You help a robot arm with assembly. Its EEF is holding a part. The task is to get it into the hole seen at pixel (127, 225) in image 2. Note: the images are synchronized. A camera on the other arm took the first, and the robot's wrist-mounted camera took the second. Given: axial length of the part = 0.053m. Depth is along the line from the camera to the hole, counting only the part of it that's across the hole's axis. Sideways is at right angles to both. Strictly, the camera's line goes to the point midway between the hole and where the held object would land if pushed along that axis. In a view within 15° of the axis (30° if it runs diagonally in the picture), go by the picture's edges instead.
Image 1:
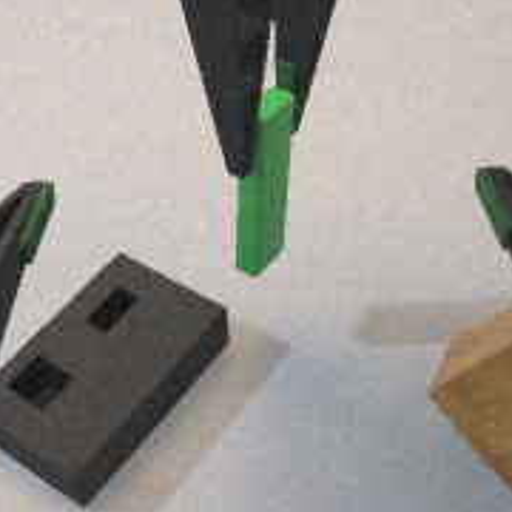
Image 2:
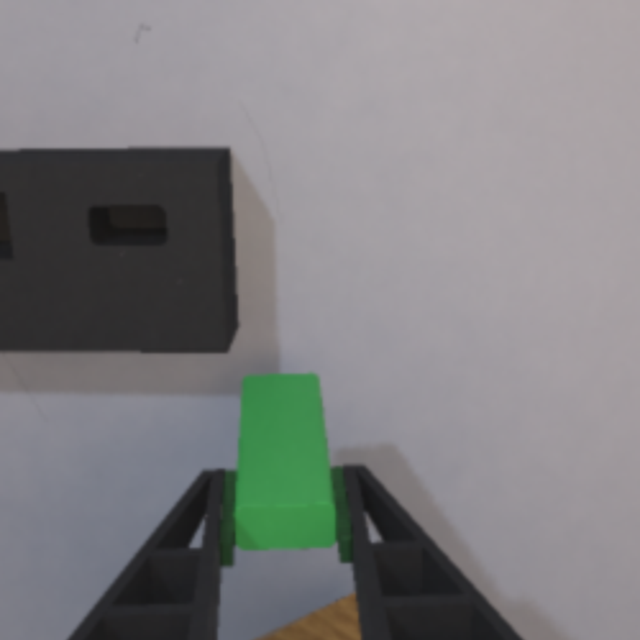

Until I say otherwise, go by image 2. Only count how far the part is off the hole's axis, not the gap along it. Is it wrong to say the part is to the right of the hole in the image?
No

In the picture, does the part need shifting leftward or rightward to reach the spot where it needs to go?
It needs shifting leftward.

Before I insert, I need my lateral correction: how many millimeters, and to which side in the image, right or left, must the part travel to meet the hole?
42.6 mm, left

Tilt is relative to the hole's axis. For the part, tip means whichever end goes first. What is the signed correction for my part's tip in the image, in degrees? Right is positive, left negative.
6°

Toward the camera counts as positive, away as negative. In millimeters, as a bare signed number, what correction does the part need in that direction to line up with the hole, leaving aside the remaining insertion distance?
11.1
